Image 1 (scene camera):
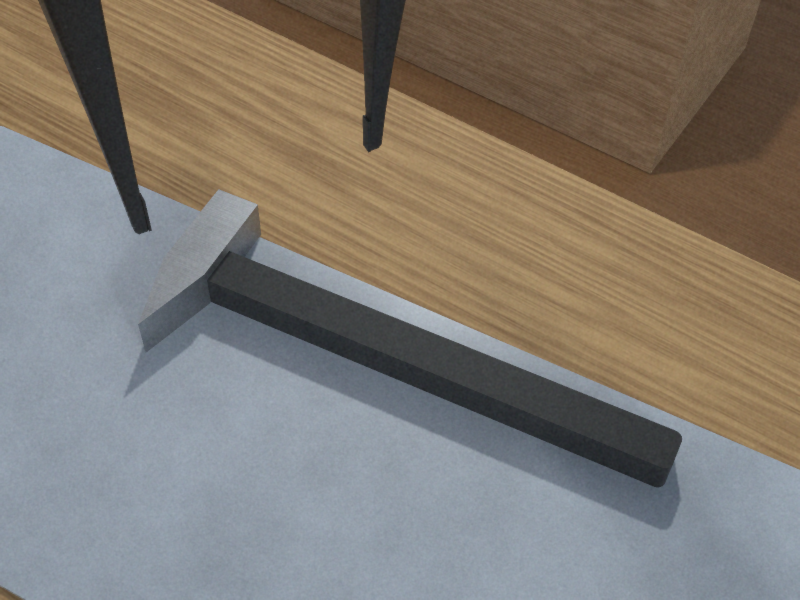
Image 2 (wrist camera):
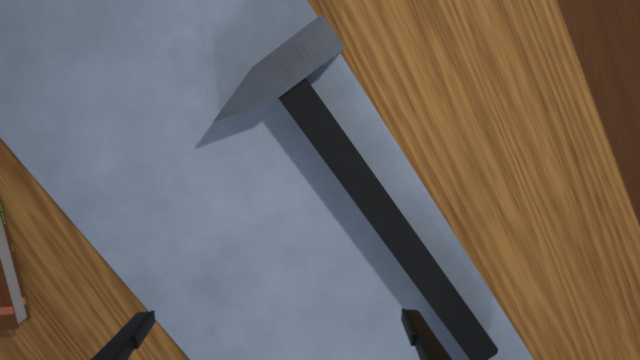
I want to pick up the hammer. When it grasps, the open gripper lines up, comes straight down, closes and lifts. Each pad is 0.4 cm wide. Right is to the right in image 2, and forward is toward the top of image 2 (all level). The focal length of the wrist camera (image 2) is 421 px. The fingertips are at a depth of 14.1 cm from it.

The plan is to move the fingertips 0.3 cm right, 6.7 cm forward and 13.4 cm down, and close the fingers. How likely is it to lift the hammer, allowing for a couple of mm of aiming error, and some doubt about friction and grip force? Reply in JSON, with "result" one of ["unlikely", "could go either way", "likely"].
{"result": "could go either way"}

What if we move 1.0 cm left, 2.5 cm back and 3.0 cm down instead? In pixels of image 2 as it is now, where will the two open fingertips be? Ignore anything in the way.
(162, 331) and (360, 329)

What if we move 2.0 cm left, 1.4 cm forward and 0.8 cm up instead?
(74, 289) and (343, 287)

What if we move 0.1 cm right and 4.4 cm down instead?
(194, 261) and (382, 261)

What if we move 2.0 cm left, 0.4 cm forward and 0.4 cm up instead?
(86, 313) and (343, 311)

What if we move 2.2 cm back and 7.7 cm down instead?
(211, 274) and (368, 273)

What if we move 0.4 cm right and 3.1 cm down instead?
(191, 274) and (394, 273)

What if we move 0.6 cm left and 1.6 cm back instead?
(141, 358) and (381, 356)
